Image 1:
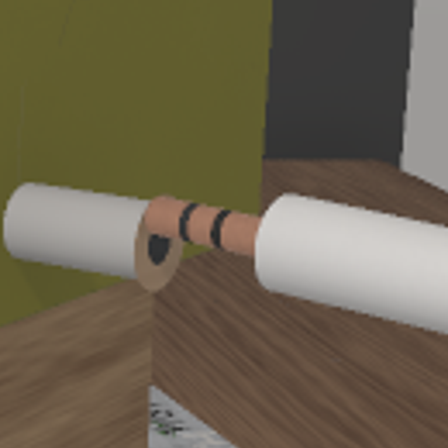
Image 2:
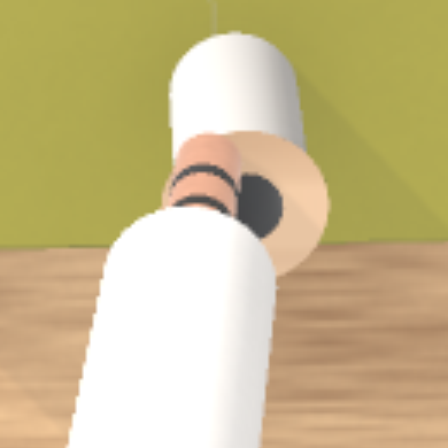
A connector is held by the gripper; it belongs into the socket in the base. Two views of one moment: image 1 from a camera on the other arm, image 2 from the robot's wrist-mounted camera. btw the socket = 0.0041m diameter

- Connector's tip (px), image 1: (152, 214)
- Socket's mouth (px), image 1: (159, 242)
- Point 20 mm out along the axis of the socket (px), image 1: (357, 277)
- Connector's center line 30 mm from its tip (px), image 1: (446, 280)
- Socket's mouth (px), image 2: (244, 208)
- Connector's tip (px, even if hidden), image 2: (209, 158)
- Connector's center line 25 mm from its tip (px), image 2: (172, 398)
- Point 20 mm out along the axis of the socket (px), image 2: (263, 391)
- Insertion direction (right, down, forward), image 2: [-0.01, -0.56, 0.83]
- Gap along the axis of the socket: 0.3 mm
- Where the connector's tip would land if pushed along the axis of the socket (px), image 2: (209, 156)
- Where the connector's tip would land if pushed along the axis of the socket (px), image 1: (150, 213)
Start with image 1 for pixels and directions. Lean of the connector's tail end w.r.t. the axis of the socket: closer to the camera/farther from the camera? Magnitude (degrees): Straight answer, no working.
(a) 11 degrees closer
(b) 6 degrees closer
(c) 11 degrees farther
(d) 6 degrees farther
b
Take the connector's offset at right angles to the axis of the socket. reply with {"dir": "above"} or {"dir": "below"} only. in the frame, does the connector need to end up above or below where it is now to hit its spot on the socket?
{"dir": "below"}
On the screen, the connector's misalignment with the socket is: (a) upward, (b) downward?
(a) upward
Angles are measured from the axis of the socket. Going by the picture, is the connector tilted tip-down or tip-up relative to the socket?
tip-up
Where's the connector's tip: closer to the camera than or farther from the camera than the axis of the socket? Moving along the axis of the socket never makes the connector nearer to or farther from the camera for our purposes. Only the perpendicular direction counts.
Closer
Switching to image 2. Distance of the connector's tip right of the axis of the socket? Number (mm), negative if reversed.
-1.6
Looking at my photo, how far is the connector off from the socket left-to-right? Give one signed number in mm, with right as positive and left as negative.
-1.6 mm
